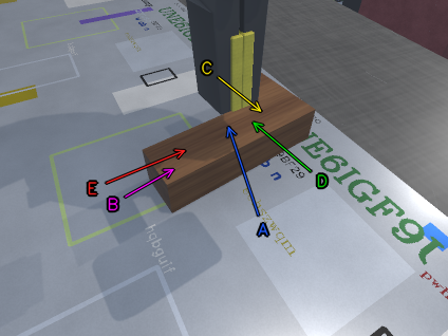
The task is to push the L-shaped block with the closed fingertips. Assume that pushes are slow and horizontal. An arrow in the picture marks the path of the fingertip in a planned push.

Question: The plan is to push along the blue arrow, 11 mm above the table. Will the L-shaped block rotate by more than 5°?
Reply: Yes
